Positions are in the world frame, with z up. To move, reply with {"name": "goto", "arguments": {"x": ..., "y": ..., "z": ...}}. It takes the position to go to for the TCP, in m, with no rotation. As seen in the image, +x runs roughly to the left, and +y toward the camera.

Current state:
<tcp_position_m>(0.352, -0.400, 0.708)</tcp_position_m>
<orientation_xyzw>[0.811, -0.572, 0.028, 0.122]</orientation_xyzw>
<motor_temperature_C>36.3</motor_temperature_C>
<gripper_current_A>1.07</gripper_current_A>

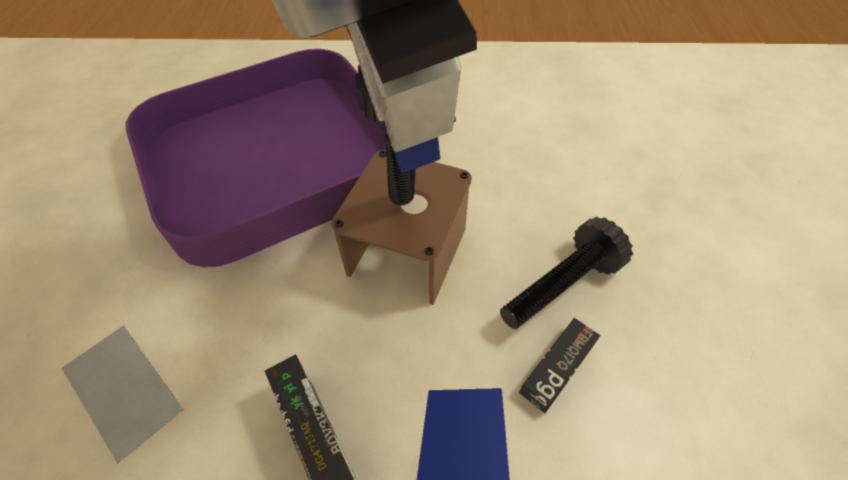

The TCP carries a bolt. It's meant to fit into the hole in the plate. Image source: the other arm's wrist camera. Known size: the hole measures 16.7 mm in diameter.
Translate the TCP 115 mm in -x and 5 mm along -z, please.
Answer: {"name": "goto", "arguments": {"x": 0.237, "y": -0.400, "z": 0.703}}
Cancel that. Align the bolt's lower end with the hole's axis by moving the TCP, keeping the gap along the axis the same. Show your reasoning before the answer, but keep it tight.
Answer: Now at (0.352, -0.400, 0.708)
Move by (-0.007, -0.001, 0.000)
x: 0.352 - 0.007 = 0.345
y: -0.400 - 0.001 = -0.401
z: 0.708 + 0.000 = 0.708
=> {"name": "goto", "arguments": {"x": 0.345, "y": -0.401, "z": 0.708}}
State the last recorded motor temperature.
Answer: 36.3 C
